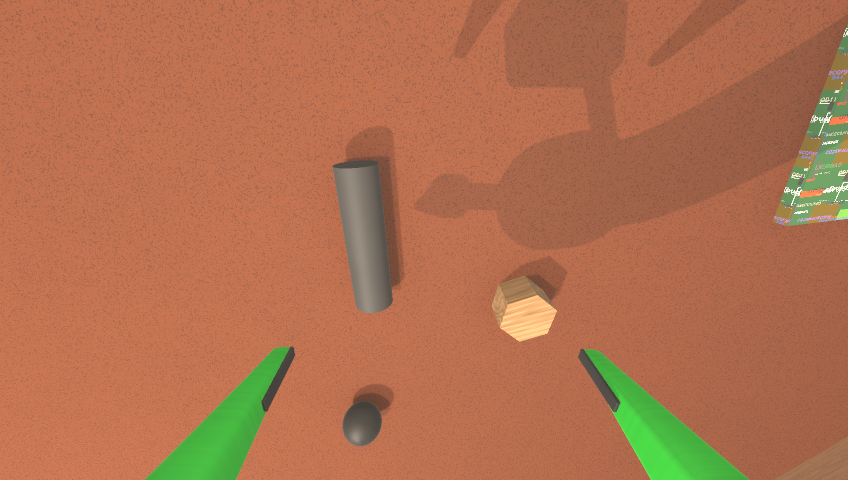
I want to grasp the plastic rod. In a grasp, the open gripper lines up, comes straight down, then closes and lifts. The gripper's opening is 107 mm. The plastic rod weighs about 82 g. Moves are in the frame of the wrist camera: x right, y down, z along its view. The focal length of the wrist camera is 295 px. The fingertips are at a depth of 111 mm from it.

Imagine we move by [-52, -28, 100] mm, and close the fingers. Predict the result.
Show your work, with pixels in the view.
Open fingertips: [282, 257] and [433, 260]
Their height above the table: 39 mm
Way in: clear.
Between the pads: nothing. They close 7 mm short of it.
Answer: The fingers miss it, and close on air.

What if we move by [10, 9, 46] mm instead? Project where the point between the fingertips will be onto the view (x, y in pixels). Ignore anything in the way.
[453, 336]

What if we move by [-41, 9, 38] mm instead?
[354, 340]
